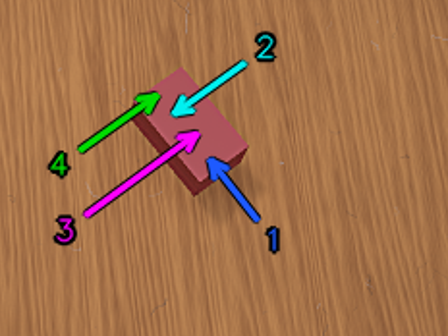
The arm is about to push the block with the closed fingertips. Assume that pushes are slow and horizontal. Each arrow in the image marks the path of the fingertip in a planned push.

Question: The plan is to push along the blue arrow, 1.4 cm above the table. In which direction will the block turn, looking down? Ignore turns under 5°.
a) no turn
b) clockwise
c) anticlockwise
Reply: a
